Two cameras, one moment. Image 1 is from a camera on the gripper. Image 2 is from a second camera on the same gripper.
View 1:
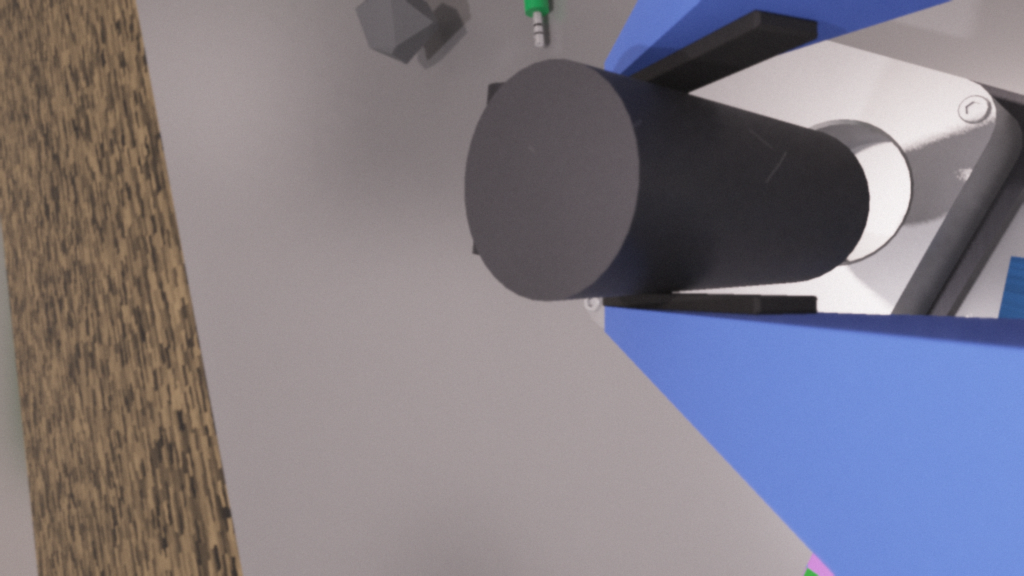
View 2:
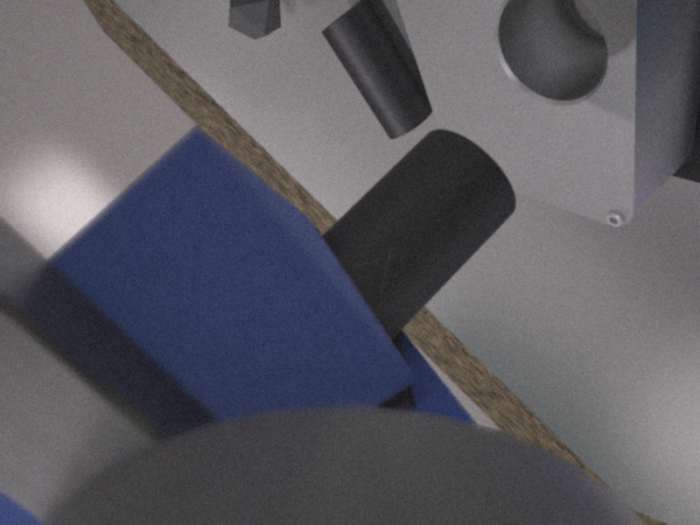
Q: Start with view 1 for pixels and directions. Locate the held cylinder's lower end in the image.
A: (789, 206)
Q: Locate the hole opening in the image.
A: (832, 193)
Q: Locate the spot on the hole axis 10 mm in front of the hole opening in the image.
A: (816, 189)
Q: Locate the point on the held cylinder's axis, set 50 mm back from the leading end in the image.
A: (627, 190)
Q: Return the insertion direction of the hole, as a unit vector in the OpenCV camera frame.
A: [0.69, 0.00, 0.73]
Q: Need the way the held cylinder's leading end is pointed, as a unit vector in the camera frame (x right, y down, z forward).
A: [0.71, -0.03, 0.70]
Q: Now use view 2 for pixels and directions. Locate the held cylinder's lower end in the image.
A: (467, 176)
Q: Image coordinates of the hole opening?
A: (545, 50)
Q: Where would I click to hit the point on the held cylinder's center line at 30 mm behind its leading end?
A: (383, 260)
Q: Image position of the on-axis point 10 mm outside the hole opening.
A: (522, 71)
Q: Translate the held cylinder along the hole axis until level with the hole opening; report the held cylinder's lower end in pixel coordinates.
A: (585, 62)
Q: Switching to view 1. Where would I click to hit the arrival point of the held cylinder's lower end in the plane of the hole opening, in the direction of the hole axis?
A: (872, 222)
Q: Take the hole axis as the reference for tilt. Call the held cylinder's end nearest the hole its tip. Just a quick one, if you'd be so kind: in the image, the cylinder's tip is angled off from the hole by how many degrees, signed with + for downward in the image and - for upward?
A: -2°
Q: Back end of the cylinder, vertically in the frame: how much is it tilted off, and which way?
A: 2°, down
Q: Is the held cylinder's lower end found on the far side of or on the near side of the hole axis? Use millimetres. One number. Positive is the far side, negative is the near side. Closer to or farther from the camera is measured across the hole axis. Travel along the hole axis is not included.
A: -11.0
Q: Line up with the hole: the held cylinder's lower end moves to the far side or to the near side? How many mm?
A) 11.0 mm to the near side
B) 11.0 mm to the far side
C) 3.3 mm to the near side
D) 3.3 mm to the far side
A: B
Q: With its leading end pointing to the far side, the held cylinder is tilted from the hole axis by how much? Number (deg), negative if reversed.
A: -1
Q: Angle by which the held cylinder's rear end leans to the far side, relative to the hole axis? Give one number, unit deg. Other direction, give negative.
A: +1
